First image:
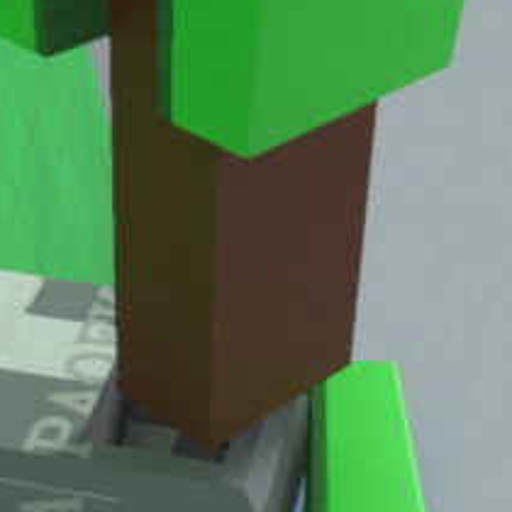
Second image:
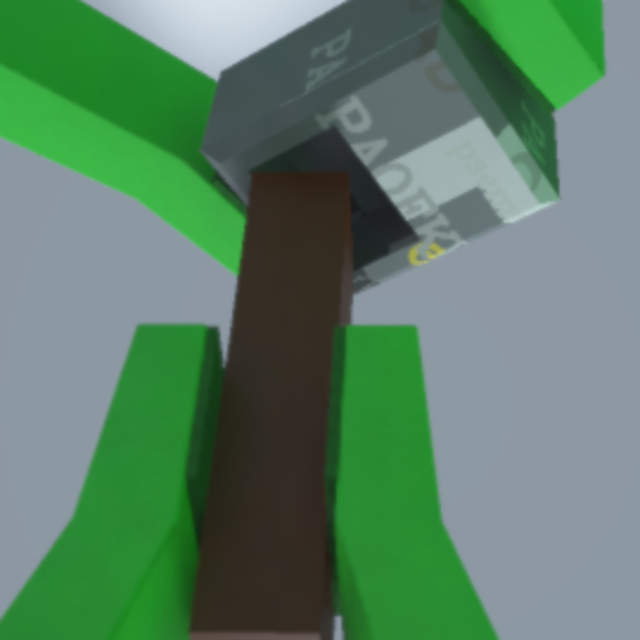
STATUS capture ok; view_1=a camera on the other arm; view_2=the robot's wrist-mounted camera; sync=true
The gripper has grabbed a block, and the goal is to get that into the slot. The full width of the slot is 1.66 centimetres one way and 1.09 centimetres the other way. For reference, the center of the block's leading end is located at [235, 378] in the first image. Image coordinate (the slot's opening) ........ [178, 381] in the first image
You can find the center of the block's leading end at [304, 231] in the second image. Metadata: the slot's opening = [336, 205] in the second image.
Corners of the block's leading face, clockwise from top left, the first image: [116, 392], [259, 313], [350, 365], [209, 452]
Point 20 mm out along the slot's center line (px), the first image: [176, 155]
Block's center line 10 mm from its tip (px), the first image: [240, 267]
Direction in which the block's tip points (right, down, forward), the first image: [-0.05, 0.78, 0.62]
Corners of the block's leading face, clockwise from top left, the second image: [251, 171], [348, 171], [353, 286], [263, 285]
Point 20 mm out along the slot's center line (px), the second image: [320, 330]
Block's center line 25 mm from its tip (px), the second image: [288, 401]
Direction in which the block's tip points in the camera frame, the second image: [0.01, -0.73, 0.69]
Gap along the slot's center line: 0.0007 m
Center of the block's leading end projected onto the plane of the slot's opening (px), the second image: [305, 227]
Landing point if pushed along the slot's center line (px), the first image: [235, 385]
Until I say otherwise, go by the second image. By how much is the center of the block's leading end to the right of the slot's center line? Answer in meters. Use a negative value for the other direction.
-0.0029
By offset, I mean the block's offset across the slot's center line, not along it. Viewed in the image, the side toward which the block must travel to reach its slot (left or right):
Right
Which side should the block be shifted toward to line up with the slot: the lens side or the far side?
the lens side
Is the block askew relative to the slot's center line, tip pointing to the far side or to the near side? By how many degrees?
2° to the near side
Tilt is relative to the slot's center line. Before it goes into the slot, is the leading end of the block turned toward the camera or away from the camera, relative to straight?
toward
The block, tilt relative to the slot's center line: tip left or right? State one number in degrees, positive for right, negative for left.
-2
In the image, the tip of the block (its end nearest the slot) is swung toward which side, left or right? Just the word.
left
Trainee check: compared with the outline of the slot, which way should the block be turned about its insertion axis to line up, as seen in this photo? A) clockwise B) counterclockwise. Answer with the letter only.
B
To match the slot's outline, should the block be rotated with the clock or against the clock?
against
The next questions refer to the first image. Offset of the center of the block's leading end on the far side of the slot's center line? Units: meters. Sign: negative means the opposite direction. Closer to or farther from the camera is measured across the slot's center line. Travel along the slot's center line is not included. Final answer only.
-0.0003
